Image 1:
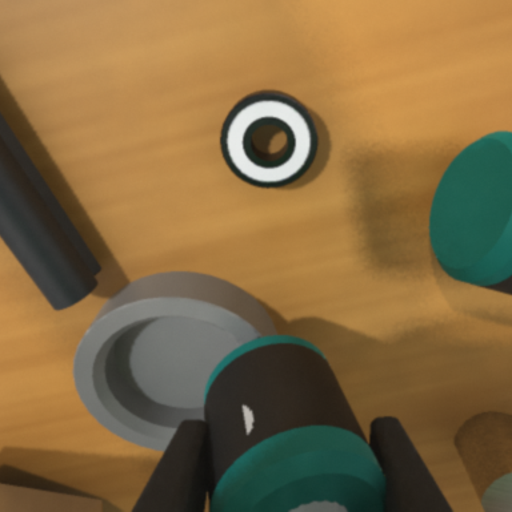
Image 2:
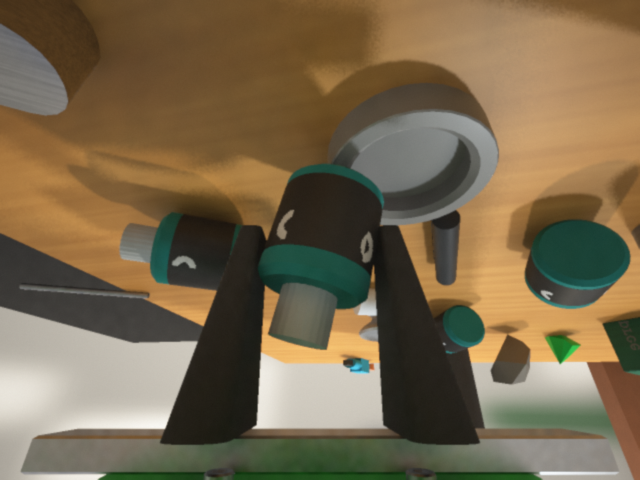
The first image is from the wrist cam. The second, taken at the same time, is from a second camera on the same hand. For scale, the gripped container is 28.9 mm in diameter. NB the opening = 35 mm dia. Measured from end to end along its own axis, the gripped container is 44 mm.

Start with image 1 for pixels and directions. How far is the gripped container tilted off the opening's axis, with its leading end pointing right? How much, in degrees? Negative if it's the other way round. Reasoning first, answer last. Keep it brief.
Leading end at (268, 384)
20 mm back along its center line: (289, 466)
If it were straight, that would be at (266, 475)
The difference has a component of 20.9 px right
At about 5.52 px/mm, that's 20.9 / 5.52 = 3.8 mm
Its back end leans asin(3.8 / 20) = 11° that way, so its leading end points left
So: -11
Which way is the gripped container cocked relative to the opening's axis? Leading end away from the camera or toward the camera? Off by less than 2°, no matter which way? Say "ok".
away
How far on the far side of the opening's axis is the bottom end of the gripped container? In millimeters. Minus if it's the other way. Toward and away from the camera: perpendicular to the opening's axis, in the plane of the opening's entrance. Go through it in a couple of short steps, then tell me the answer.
Image 1: leading end at (268, 384), opening at (177, 383)
Image 2: leading end at (335, 192), opening at (407, 181)
Let g be the gap along the axis, d the offset away from image 1's camera, and s the offset to the right in image 1
s ≈ 20.6 mm
In image 1 it looks -3.4 mm out along the axis: 0.75 g + 0.66 d - 0.09 s = -3.4
In image 2 it looks -1.3 mm out along the axis: 0.76 g - 0.55 d - 0.33 s = -1.3
Solving: g = 3.0 mm, d = -5.8 mm
So: -5.8
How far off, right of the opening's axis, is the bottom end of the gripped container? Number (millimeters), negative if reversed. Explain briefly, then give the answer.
Leading end at (268, 384), opening at (177, 383)
Gap along the axis ≈ 3.0 mm
Pushed straight in, it lands at (268, 374)
Its miss has a component of 88.4 px right
Scale that way ≈ 4.28 px/mm
Offset = 88.4 / 4.28 = 20.7 mm
So: +20.7
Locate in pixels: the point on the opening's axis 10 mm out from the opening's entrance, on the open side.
(166, 421)
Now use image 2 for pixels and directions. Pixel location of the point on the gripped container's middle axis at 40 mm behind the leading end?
(301, 326)
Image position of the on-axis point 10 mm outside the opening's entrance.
(412, 208)
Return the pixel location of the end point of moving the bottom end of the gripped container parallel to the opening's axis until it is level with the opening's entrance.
(335, 184)
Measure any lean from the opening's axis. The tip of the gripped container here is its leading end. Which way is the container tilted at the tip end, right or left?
Right
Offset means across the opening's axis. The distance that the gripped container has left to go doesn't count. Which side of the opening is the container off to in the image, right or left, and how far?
Left, 21.3 mm
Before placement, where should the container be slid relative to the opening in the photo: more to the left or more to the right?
It should be slid more to the right.
